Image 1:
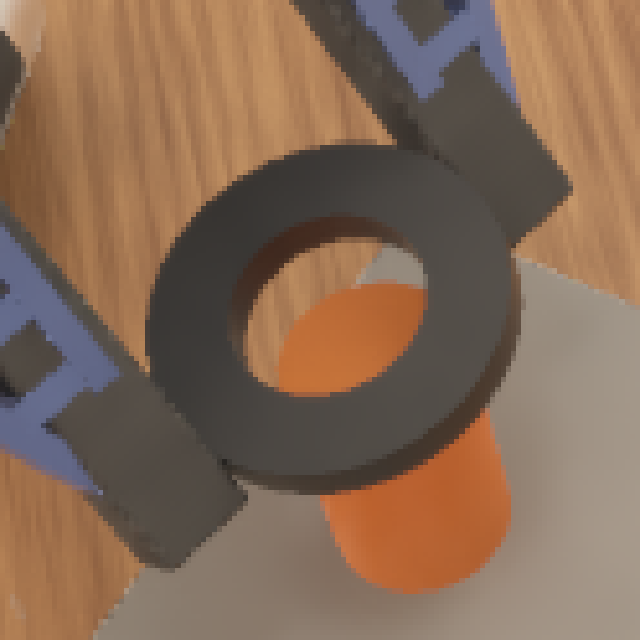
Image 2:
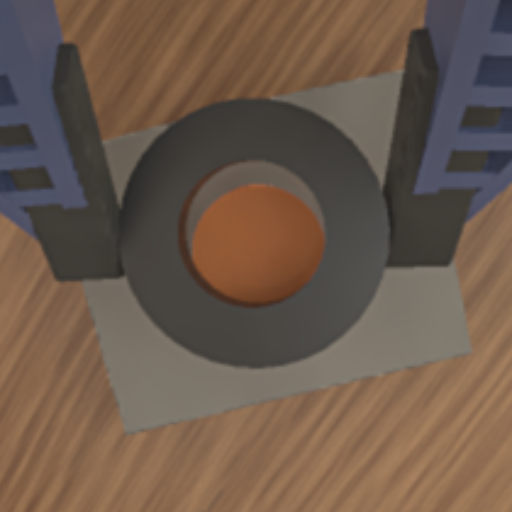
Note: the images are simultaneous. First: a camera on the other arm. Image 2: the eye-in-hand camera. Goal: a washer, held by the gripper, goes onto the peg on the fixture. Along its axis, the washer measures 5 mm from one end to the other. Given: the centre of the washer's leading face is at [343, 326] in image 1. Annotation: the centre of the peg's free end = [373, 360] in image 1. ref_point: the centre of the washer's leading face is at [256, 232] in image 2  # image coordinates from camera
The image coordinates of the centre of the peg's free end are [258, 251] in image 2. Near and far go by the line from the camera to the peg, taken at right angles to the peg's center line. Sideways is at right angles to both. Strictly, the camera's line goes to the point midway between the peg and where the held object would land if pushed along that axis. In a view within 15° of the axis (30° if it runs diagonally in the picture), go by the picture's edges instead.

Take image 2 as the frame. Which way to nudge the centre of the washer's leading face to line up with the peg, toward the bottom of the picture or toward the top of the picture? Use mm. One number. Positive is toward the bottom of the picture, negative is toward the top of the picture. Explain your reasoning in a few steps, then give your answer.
Leading end at [256, 232], peg at [258, 251]
Gap along the axis ≈ 3.3 mm
Pushed straight on, it lands at [256, 230]
Its miss has a component of 20.9 px toward the top of the picture
Scale that way ≈ 7.72 px/mm
Offset = 20.9 / 7.72 = 2.7 mm
Answer: 2.7

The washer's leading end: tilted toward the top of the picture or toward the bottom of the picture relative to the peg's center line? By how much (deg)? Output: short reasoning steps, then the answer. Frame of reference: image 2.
Leading end at [256, 232]
10 mm back along its center line: [242, 237]
If it were straight, that would be at [257, 237]
The difference has a component of 0.3 px toward the bottom of the picture
At about 8.8 px/mm, that's 0.3 / 8.8 = 0.0 mm
Its rear end leans asin(0.0 / 10) = 0° that way
Answer: 0°

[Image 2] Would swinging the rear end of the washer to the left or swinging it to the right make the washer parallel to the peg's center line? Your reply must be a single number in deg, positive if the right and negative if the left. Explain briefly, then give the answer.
Leading end at [256, 232]
10 mm back along its center line: [242, 237]
If it were straight, that would be at [257, 237]
The difference has a component of 14.3 px to the left
At about 8.93 px/mm, that's 14.3 / 8.93 = 1.6 mm
Its rear end leans asin(1.6 / 10) = 9° that way, so its leading end points to the right
Answer: 9

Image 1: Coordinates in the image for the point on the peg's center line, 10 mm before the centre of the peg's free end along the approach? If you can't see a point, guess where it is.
[353, 297]

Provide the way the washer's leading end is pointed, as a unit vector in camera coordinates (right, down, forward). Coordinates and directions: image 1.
[0.09, 0.47, 0.88]

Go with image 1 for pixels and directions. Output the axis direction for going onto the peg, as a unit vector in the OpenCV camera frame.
[-0.01, 0.58, 0.81]

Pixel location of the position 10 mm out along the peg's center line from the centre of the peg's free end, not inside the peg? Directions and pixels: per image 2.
[259, 258]

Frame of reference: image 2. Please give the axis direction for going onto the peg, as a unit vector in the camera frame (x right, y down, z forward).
[0.00, -0.28, 0.96]

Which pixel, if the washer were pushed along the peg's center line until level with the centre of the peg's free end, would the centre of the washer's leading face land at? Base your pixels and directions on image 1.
[349, 347]

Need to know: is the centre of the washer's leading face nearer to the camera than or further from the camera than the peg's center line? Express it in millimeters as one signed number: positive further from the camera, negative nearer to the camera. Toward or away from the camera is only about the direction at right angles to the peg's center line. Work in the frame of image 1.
2.2
